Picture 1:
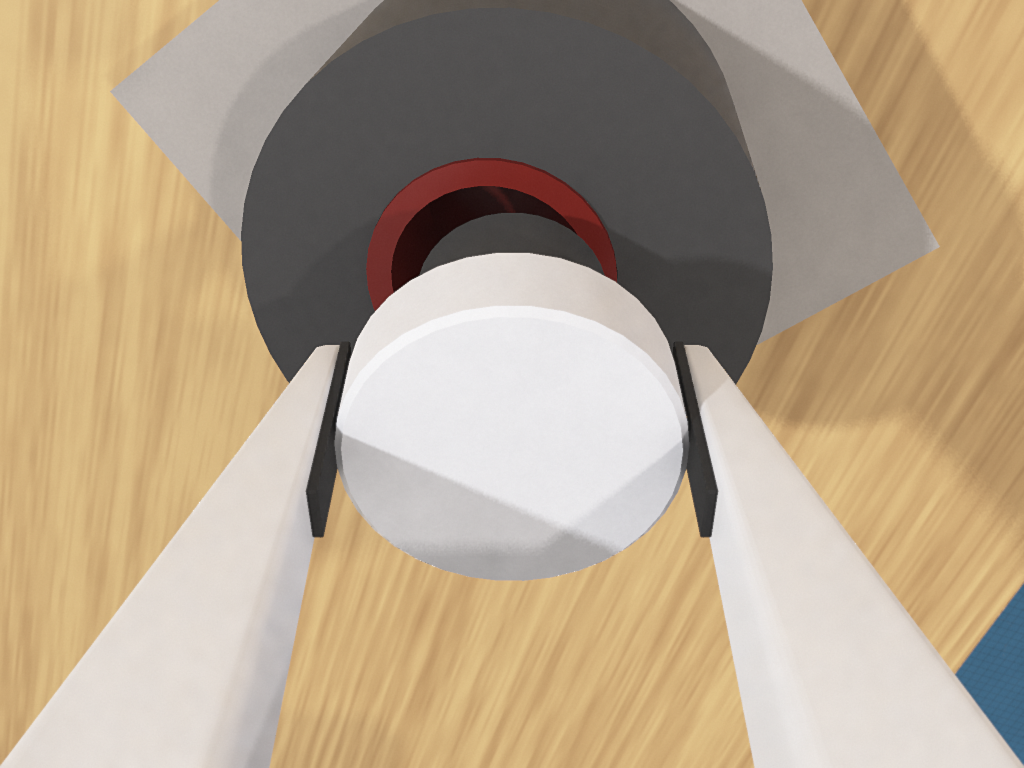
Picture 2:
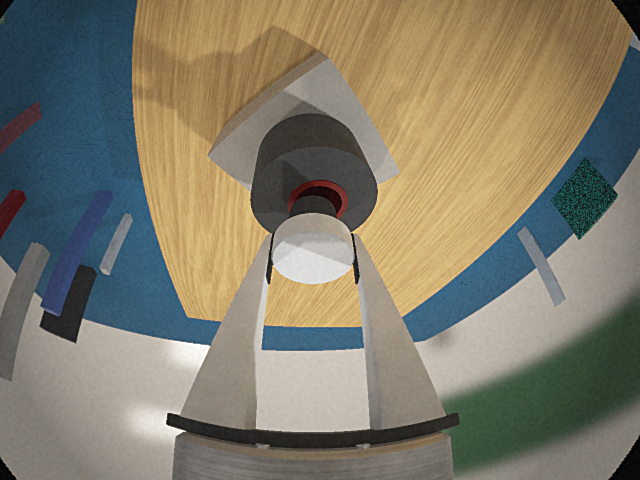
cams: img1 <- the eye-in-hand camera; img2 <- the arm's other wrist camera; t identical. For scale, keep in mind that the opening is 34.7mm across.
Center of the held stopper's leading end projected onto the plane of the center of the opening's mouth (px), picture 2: (311, 206)
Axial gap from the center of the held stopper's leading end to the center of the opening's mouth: 8 mm
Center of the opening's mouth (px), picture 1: (490, 281)
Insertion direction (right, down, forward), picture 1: [0.09, -0.51, 0.86]
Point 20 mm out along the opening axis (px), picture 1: (477, 336)
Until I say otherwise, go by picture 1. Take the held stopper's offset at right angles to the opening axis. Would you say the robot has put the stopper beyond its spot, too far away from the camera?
No
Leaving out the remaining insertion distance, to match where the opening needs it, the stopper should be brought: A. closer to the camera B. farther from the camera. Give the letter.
B
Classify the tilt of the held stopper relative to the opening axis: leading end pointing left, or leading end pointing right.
Left
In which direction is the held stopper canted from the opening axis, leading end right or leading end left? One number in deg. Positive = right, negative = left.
-6
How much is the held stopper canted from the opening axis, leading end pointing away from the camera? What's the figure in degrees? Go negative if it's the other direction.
-4
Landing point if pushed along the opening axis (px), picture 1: (515, 278)
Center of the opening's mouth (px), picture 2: (317, 205)
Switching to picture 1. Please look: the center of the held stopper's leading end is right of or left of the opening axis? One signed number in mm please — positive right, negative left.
4
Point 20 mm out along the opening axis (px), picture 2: (321, 225)
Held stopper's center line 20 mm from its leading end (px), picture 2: (312, 234)
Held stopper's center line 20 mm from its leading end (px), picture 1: (512, 368)
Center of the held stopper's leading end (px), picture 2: (312, 214)
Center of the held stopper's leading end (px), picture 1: (512, 298)
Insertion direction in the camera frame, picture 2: [-0.09, -0.77, 0.63]
